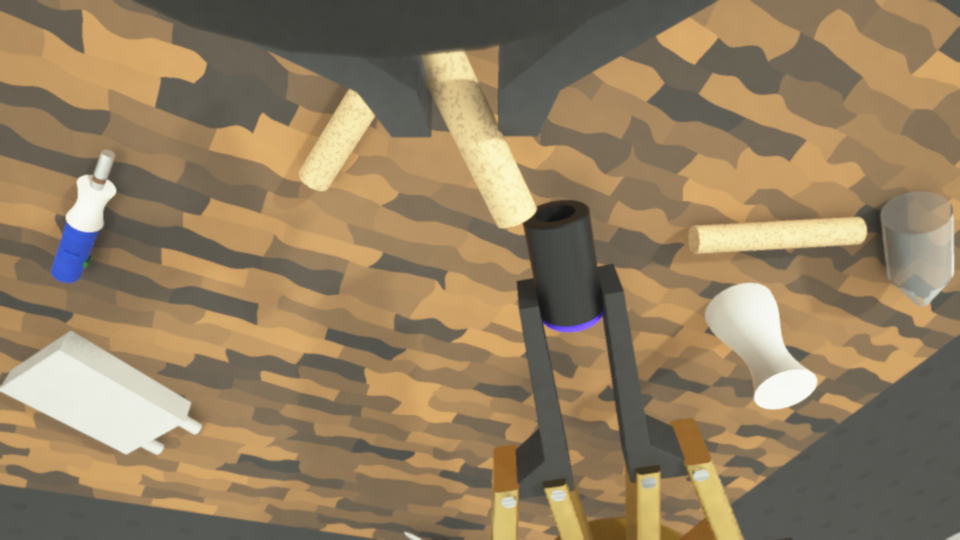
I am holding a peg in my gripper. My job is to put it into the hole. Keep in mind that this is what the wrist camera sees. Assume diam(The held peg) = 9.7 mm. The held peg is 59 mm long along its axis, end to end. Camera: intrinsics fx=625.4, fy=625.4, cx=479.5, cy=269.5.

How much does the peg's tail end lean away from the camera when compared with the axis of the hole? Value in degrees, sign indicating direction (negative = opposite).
0
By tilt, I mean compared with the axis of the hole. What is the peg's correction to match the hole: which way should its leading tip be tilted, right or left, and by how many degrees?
Left, 13 degrees
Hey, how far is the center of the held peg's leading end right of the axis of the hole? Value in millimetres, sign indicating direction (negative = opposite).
-9.1
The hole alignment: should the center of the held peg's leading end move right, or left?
Right
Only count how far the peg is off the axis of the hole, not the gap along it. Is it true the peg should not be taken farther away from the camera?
No
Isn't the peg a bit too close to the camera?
Yes
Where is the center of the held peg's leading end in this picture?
[516, 216]
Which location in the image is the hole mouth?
[555, 213]
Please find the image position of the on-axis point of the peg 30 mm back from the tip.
[457, 93]
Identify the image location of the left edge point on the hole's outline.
[535, 217]
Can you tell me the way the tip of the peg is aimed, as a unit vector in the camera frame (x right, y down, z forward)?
[0.43, 0.80, 0.42]
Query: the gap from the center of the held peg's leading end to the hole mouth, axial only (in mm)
7.1 mm
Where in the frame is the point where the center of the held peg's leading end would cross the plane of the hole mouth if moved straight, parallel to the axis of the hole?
[522, 244]
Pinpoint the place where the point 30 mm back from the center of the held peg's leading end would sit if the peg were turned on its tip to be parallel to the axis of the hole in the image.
[489, 82]
